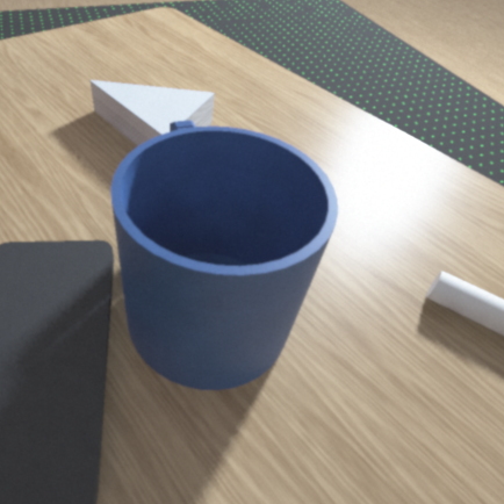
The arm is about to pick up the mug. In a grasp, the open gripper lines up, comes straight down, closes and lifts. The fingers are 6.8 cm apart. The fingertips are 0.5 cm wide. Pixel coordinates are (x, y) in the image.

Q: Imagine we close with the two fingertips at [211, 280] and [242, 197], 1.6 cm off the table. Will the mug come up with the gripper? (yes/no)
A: yes
